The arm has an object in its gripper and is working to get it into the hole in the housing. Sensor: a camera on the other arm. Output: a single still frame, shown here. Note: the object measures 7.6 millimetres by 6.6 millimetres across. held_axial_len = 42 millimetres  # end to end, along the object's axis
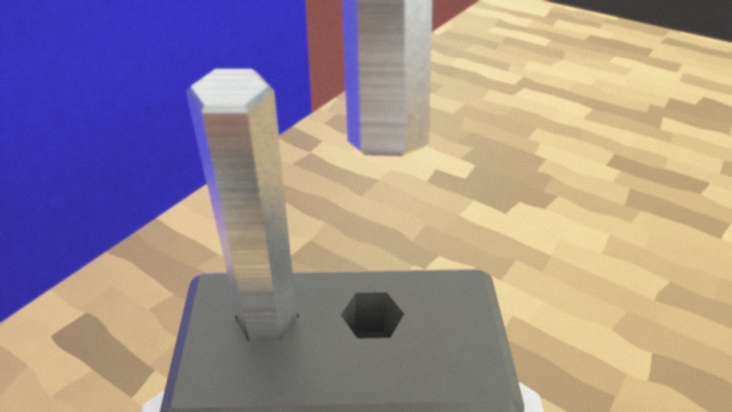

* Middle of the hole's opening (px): (372, 314)
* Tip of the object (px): (387, 147)
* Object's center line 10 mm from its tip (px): (386, 33)
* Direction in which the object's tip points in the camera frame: [0.02, 0.93, 0.37]
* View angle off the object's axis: 74 deg
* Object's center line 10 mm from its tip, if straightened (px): (393, 47)
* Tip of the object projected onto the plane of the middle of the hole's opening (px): (377, 325)

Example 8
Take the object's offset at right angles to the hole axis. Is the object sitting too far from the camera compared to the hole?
No

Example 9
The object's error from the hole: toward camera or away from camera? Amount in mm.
Toward camera, 1.6 mm.

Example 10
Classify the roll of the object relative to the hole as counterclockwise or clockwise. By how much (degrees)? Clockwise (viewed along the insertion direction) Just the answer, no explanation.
Clockwise, 12 deg

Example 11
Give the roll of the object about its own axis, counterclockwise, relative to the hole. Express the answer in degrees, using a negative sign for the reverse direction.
-12

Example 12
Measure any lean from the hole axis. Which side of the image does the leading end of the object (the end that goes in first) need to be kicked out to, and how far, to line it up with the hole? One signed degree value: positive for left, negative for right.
4°

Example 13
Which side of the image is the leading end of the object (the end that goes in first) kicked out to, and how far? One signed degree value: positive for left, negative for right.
-4°

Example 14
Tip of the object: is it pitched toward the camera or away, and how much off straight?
Toward, 21°

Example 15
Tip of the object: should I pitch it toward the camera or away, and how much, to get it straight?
Away, 21°
